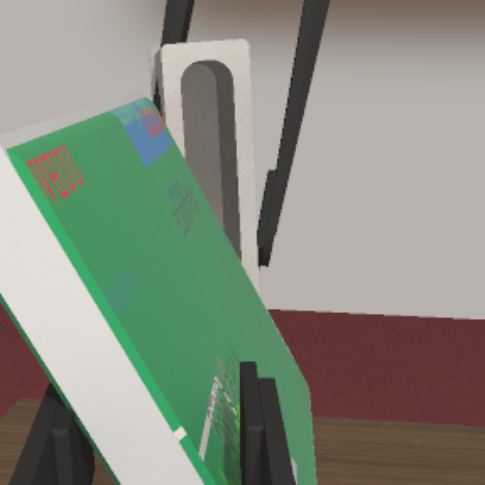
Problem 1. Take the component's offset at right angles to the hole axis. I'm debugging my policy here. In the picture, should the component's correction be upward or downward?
Upward
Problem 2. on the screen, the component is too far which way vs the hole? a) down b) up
a
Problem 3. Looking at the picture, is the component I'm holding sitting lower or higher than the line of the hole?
lower
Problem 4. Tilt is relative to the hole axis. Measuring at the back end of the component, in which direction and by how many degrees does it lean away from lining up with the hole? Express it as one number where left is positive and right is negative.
+9°
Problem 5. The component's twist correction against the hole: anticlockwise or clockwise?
The twist correction is clockwise.
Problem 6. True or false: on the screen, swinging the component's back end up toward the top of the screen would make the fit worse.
False
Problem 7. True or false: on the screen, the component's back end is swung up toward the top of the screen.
False
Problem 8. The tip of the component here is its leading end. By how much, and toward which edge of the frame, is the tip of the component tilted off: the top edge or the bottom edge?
2° toward the top edge
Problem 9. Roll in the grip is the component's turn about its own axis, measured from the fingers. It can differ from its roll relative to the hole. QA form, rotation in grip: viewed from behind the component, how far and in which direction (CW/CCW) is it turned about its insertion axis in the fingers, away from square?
28° CCW
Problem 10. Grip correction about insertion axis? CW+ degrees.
+28°
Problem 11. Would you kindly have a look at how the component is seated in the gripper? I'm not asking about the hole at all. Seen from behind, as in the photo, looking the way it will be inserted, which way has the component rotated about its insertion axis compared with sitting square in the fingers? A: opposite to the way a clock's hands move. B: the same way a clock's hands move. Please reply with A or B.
A
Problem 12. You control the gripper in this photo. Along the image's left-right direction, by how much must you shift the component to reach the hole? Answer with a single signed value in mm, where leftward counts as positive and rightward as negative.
-1.1 mm
